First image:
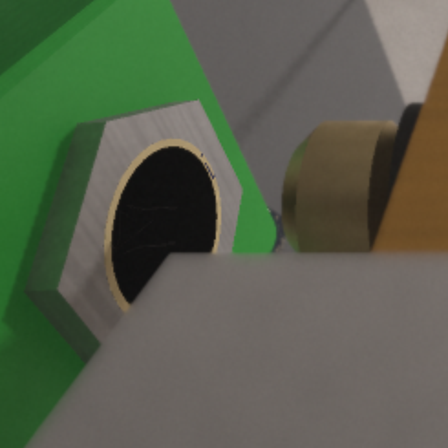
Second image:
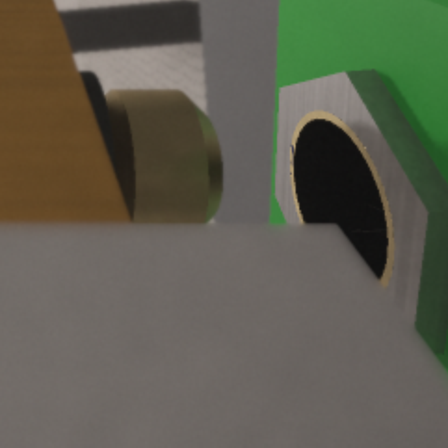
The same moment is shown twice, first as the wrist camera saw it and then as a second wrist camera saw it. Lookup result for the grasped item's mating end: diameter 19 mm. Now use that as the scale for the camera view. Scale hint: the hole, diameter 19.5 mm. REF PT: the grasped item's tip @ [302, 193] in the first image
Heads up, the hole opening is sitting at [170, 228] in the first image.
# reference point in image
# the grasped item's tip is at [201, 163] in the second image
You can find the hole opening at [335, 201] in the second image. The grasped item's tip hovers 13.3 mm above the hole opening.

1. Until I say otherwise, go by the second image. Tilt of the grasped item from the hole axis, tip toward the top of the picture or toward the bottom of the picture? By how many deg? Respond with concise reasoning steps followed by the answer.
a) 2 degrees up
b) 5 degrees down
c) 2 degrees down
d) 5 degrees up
Tip at [201, 163]
10 mm back along its center line: [123, 163]
If it were straight, that would be at [123, 169]
The difference has a component of 6.3 px toward the top of the picture
At about 8.1 px/mm, that's 6.3 / 8.1 = 0.8 mm
Its tail end leans asin(0.8 / 10) = 5° that way, so its tip points toward the bottom of the picture
So: b
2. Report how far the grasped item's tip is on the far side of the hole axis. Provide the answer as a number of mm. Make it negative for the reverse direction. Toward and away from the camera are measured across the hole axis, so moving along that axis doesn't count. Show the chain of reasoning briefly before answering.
The second image: tip at [201, 163], hole at [335, 201]
The first image: tip at [302, 193], hole at [170, 228]
Let g be the gap along the axis, d the offset away from the second image's camera, and s the offset downward in the second image
s ≈ -5.7 mm
In the second image it looks 13.7 mm out along the axis: 0.9 g + 0.44 d + 0.02 s = 13.7
In the first image it looks -3.1 mm across the axis (down is positive): -0.99 d - 0.16 s = -3.1
Solving: g = 13.4 mm, d = 4.1 mm
So: 4.1
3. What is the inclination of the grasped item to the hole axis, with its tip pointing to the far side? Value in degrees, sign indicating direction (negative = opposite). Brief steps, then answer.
Tip at [201, 163]
10 mm back along its center line: [123, 163]
If it were straight, that would be at [123, 169]
The difference has a component of 0.9 px to the near side
At about 1.56 px/mm, that's 0.9 / 1.56 = 0.6 mm
Its tail end leans asin(0.6 / 10) = 3° that way, so its tip points to the far side
So: 3
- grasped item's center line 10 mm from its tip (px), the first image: [379, 193]
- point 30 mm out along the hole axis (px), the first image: [416, 210]
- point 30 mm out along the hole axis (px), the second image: [81, 221]
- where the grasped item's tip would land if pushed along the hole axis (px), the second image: [307, 154]
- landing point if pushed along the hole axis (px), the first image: [203, 201]
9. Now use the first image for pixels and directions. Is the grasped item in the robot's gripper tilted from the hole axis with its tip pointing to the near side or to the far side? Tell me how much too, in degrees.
near side, 4 degrees
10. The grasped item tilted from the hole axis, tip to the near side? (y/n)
yes
